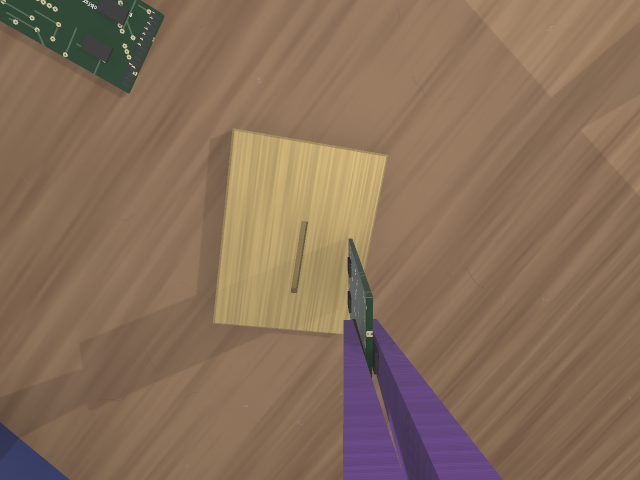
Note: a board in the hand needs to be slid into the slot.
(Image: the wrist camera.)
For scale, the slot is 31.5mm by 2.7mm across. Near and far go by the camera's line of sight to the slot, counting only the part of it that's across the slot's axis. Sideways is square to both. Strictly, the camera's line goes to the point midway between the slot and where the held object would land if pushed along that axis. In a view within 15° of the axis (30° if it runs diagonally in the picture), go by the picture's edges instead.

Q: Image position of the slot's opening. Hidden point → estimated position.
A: (299, 257)

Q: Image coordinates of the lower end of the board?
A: (350, 273)

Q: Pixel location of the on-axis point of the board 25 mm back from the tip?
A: (355, 294)

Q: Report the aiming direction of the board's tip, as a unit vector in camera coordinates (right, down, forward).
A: [0.02, -0.21, 0.98]

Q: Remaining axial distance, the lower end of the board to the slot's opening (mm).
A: 2.9 mm

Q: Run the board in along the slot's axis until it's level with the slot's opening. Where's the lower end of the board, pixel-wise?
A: (348, 271)

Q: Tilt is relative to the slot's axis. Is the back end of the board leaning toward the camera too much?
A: Yes

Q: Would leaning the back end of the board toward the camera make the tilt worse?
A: Yes

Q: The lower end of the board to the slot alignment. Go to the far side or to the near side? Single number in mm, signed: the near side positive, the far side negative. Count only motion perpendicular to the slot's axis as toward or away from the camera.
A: 14.4

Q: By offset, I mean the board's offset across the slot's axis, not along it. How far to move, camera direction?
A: 14.4 mm toward the camera.

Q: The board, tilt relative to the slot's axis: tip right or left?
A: right

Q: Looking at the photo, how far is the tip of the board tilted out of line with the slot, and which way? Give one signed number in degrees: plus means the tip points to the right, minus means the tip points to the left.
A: 7°

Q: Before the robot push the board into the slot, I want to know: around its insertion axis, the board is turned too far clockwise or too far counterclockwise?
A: Too far counterclockwise

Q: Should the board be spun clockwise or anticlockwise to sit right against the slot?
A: clockwise

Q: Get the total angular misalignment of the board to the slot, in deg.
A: 8
